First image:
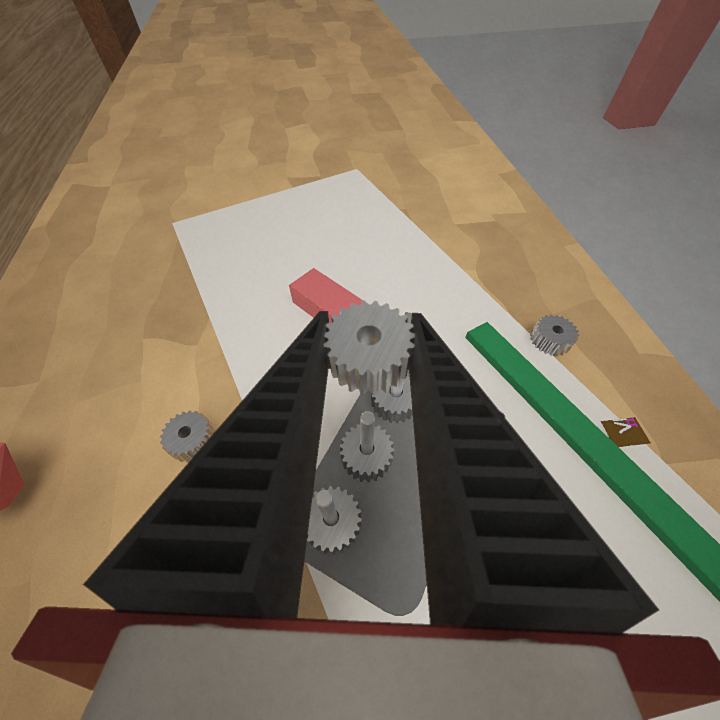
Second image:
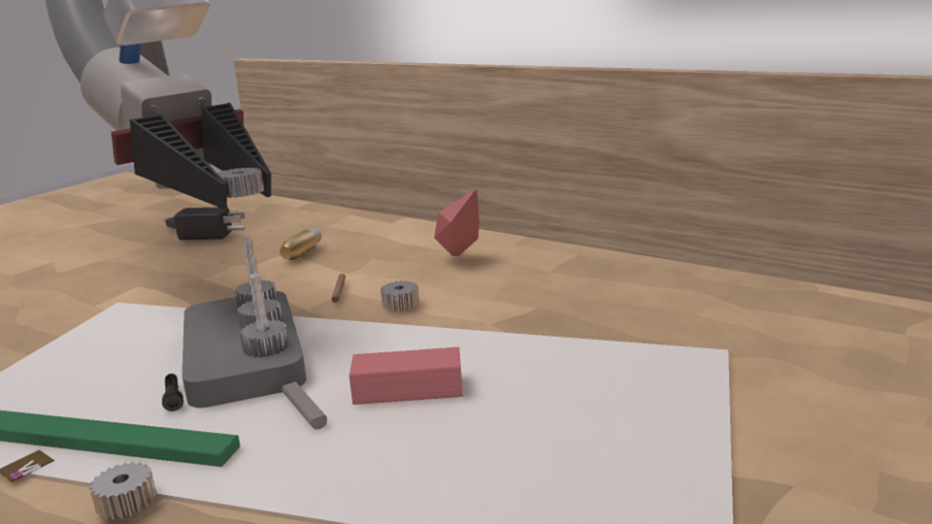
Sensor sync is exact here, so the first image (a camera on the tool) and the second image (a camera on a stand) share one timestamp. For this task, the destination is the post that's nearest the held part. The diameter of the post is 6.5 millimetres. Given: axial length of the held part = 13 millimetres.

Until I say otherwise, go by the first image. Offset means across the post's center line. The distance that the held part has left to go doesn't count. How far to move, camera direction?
1.8 mm toward the camera.
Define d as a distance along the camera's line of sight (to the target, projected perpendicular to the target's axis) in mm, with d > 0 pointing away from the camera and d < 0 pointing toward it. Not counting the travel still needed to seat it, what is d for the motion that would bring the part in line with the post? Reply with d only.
-1.8
